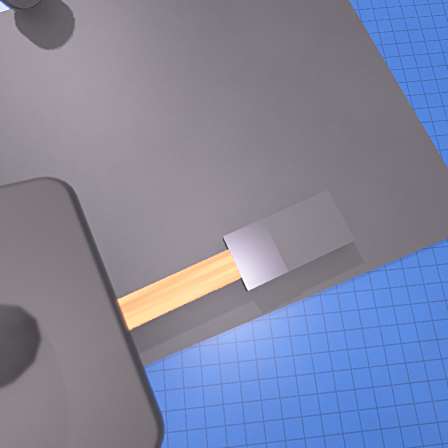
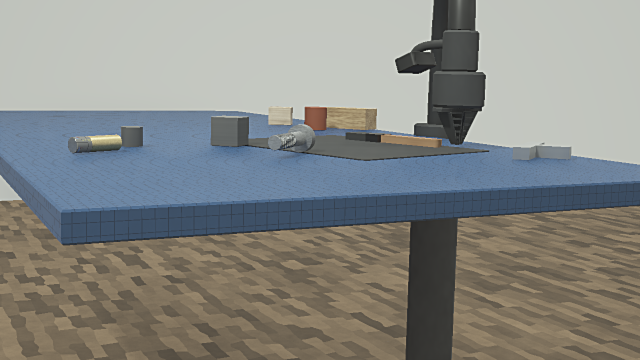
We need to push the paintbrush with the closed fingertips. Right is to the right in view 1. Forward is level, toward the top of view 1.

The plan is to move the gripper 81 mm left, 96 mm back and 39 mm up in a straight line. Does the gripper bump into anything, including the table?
No
